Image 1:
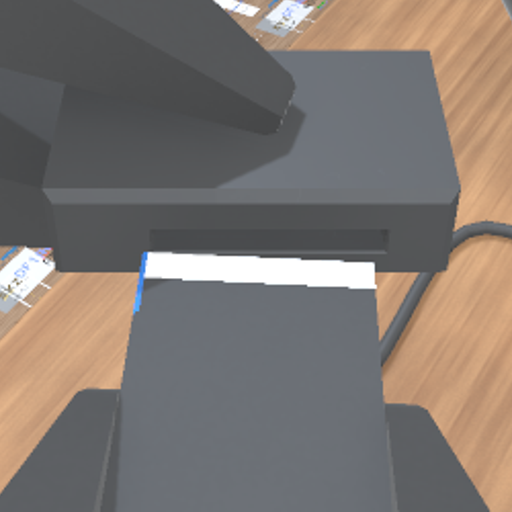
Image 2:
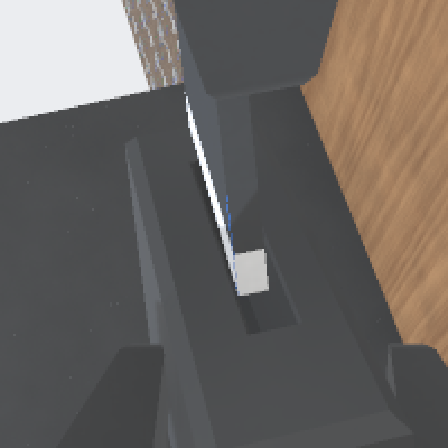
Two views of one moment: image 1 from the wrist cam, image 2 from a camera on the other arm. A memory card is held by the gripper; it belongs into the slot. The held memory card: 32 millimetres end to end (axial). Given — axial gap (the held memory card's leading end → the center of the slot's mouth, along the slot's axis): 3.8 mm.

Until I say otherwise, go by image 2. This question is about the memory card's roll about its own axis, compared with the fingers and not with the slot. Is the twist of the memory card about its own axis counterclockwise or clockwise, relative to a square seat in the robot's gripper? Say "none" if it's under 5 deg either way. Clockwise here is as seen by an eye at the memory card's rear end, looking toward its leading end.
none
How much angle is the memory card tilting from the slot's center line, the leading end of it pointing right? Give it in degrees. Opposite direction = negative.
0.7
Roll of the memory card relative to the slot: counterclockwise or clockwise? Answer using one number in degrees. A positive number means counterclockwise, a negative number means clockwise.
-1.5
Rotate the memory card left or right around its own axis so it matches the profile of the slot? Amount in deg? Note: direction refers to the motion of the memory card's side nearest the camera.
Right, 1.5 deg
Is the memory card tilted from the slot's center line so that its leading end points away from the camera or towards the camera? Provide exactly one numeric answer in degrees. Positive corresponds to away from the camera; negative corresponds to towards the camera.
2.5
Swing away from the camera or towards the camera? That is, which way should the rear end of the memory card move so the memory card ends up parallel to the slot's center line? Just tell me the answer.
Away
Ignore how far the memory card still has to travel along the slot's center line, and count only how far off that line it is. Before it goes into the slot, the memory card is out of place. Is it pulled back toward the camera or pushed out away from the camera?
Pulled back
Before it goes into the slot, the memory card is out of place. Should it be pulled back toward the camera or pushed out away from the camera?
Pushed out
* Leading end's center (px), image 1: (258, 263)
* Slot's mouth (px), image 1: (269, 242)
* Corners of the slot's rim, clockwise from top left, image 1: (151, 231), (387, 231), (385, 252), (153, 252)
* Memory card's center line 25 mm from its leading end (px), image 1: (247, 489)
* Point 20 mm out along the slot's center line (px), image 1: (272, 407)
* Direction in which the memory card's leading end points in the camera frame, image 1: [0.04, -0.57, 0.82]
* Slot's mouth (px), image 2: (237, 230)
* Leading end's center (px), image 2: (224, 199)
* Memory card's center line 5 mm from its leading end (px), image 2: (217, 143)
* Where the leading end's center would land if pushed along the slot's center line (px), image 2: (228, 241)
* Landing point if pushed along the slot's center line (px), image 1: (257, 235)
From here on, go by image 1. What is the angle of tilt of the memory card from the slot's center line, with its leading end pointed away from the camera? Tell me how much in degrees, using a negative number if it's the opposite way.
1.1
